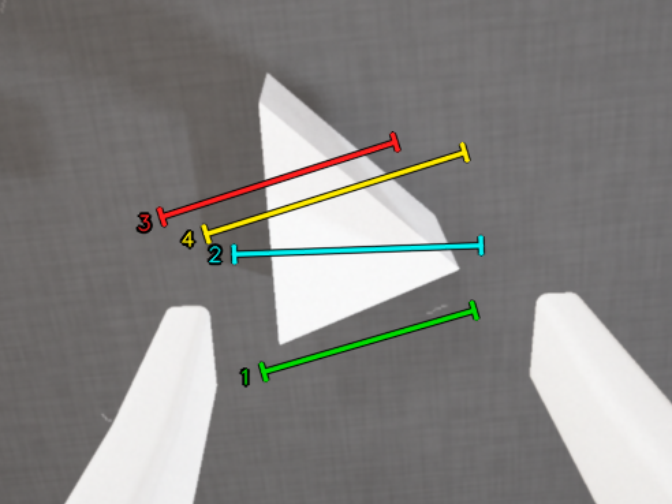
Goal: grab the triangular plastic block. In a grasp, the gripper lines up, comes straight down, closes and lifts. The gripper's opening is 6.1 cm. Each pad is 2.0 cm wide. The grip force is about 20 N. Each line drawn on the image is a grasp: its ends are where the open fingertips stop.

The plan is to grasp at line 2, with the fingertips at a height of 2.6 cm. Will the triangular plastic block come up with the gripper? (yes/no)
yes
